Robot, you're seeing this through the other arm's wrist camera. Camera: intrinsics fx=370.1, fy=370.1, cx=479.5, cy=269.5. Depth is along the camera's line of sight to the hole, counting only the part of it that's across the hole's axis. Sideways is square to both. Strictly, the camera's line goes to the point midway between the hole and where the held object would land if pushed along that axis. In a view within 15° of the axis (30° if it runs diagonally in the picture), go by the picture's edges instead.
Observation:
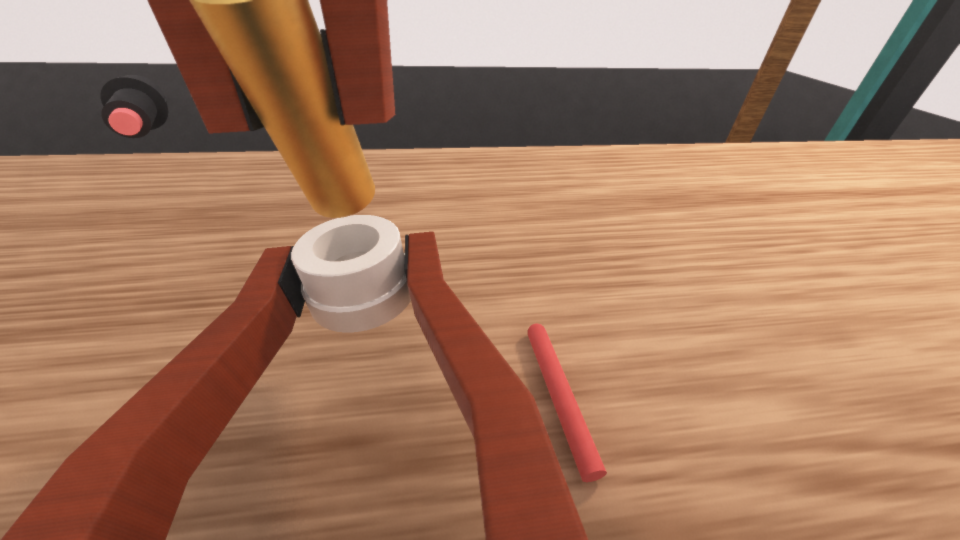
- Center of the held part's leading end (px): (343, 195)
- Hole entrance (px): (346, 241)
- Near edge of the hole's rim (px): (351, 259)
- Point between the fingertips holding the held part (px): (309, 123)
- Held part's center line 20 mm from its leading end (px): (316, 137)
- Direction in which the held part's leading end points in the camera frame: [0.02, 0.54, 0.84]
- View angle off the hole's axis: 58.3 deg
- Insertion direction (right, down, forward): [0.04, 0.77, 0.63]
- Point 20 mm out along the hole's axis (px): (328, 185)
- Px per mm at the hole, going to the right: 3.2
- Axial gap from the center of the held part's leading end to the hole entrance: 17 mm
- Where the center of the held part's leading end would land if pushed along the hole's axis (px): (358, 244)

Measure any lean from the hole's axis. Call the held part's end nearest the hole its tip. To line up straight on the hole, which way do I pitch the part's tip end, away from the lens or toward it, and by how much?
Toward the lens, 16.7°

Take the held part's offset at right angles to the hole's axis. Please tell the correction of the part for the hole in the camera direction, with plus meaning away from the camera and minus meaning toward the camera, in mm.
+3 mm

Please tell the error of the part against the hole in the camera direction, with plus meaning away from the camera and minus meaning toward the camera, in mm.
-3 mm
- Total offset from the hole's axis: 5 mm
